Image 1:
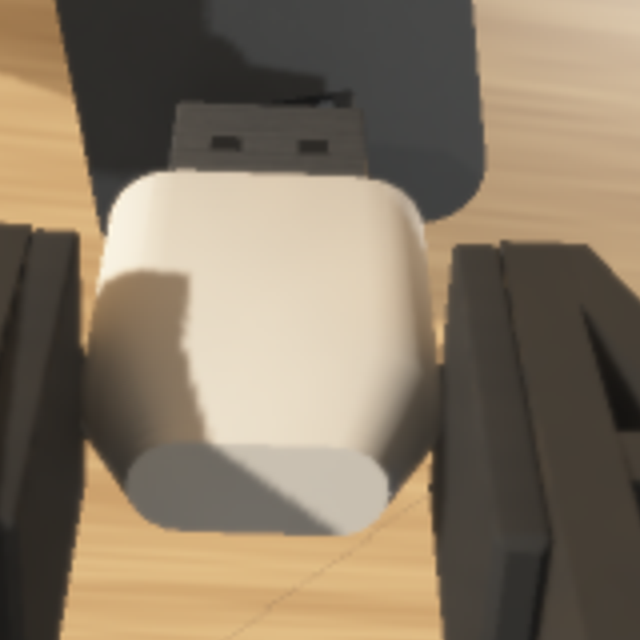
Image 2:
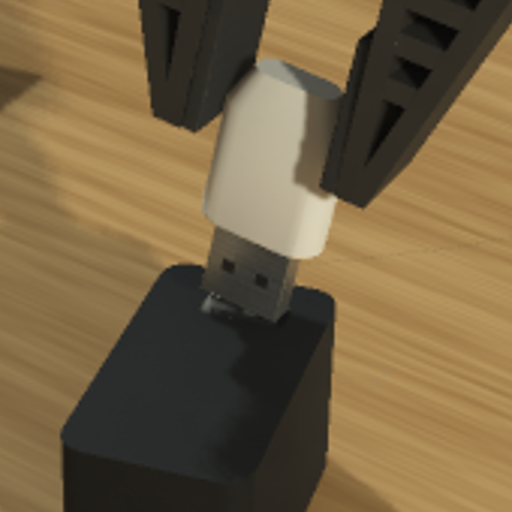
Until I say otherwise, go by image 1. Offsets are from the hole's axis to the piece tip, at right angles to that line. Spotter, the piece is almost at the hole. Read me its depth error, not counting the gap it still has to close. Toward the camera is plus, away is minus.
+1.3 mm
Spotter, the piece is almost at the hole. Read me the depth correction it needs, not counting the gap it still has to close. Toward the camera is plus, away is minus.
-1.3 mm
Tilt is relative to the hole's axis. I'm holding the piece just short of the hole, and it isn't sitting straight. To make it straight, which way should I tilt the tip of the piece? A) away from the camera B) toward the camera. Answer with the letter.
A
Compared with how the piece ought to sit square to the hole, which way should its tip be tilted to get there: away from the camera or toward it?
Away from the camera
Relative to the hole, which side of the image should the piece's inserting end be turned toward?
Left
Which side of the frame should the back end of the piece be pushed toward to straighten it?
Right
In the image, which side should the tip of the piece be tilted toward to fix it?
Left
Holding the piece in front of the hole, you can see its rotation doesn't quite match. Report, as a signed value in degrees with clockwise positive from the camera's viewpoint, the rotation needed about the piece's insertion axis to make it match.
-9 degrees
